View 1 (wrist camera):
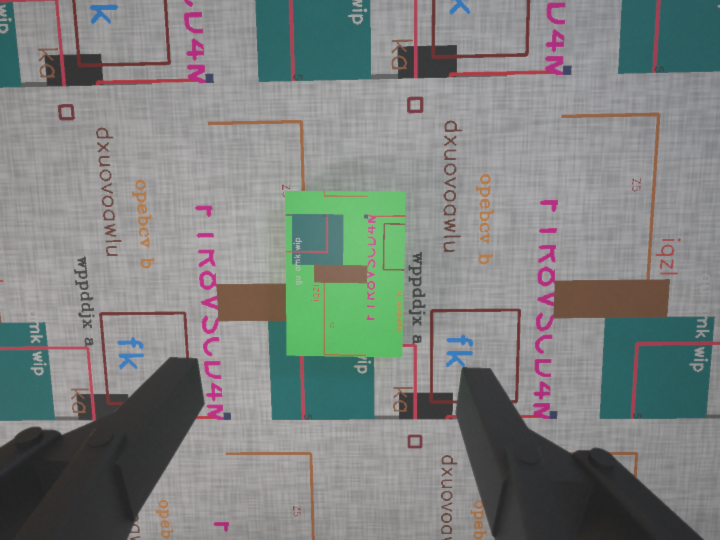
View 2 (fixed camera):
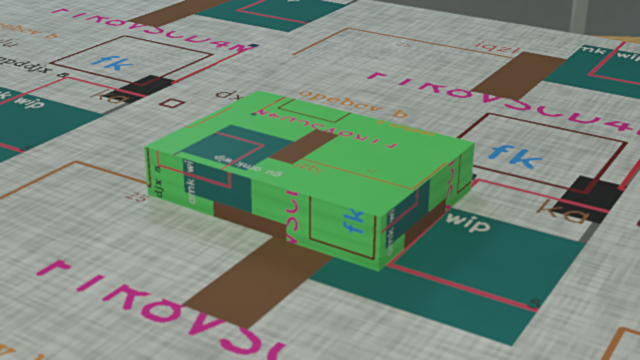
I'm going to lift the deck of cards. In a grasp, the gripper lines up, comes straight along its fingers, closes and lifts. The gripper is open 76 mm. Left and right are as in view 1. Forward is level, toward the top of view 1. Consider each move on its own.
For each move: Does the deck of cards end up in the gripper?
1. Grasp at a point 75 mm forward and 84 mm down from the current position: No
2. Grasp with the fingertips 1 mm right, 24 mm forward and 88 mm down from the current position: Yes
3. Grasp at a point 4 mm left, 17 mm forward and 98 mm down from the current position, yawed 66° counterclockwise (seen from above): No
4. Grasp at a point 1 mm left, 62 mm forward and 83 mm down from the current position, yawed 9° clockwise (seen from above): Yes
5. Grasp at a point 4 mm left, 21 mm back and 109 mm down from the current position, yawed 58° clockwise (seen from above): No
